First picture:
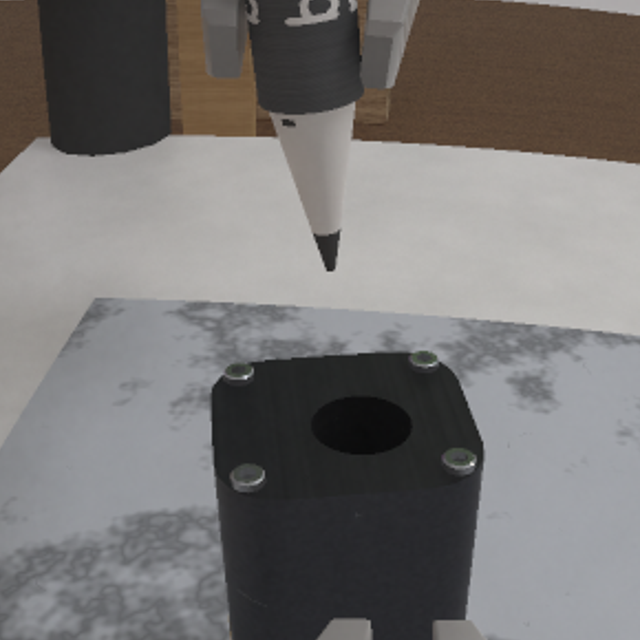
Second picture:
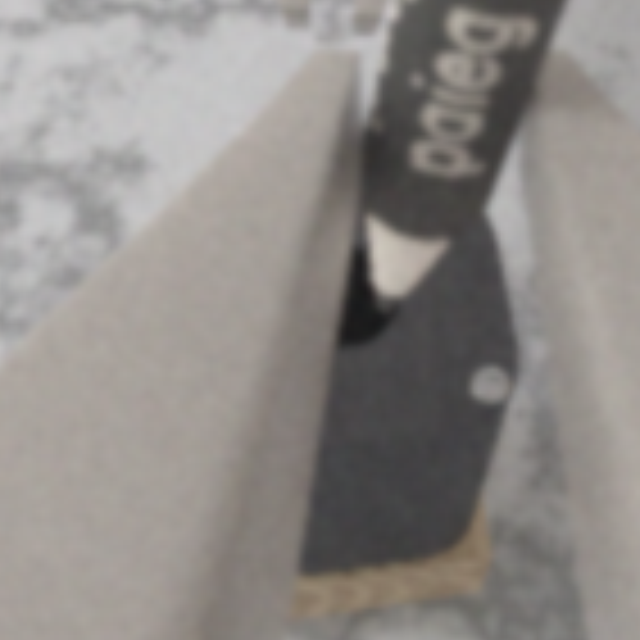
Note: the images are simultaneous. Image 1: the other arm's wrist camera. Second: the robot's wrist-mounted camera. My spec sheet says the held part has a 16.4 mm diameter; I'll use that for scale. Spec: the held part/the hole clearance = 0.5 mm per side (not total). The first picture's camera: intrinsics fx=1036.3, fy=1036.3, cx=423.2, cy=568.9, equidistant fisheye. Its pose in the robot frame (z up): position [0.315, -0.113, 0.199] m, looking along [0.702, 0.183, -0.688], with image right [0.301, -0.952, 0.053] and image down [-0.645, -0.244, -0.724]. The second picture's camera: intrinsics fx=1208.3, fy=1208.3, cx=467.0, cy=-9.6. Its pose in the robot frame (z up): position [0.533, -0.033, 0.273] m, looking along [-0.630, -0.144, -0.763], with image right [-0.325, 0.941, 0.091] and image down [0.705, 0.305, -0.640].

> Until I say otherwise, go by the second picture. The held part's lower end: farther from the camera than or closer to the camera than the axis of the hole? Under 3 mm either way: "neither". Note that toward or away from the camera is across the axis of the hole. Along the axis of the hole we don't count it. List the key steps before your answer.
The second picture: leading end at (385, 307), hole at (345, 295)
The first picture: leading end at (330, 269), hole at (361, 424)
Let g be the gap along the axis, d the offset away from the second picture's camera, and s the offset to the right in the second picture
s ≈ 5.9 mm
In the second picture it looks -1.5 mm out along the axis: 0.43 g + 0.9 d - 0.03 s = -1.5
In the first picture it looks 26.5 mm out along the axis: 0.81 g - 0.58 d = 26.5
Solving: g = 23.6 mm, d = -12.7 mm
So: closer
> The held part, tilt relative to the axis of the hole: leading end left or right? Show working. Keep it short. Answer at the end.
Leading end at (385, 307)
50 mm back along its center line: (452, 86)
If it were straight, that would be at (403, 97)
The difference has a component of 48.6 px right
At about 9.44 px/mm, that's 48.6 / 9.44 = 5.1 mm
Its upper end leans asin(5.1 / 50) = 6° that way, so its leading end points left
So: left
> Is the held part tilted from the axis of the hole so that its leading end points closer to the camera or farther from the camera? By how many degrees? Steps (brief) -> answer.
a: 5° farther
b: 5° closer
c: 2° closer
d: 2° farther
Leading end at (385, 307)
50 mm back along its center line: (452, 86)
If it were straight, that would be at (403, 97)
The difference has a component of 15.1 px farther from the camera
At about 7.75 px/mm, that's 15.1 / 7.75 = 1.9 mm
Its upper end leans asin(1.9 / 50) = 2° that way, so its leading end points closer to the camera
So: c
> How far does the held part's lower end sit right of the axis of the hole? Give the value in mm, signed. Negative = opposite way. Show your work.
Leading end at (385, 307), hole at (345, 295)
Gap along the axis ≈ 23.4 mm
Pushed straight in, it lands at (379, 375)
Its miss has a component of 38.4 px right
Scale that way ≈ 6.48 px/mm
Offset = 38.4 / 6.48 = 5.9 mm
So: 5.9
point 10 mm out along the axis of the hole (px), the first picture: (362, 375)
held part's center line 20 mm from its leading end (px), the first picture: (318, 162)
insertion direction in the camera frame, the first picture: [-0.05, 0.72, 0.69]
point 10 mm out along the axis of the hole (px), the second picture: (346, 265)
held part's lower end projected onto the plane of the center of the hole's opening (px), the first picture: (330, 383)
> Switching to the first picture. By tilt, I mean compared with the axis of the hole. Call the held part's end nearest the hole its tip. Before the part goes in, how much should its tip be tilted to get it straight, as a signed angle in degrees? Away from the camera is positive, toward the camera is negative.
-2°
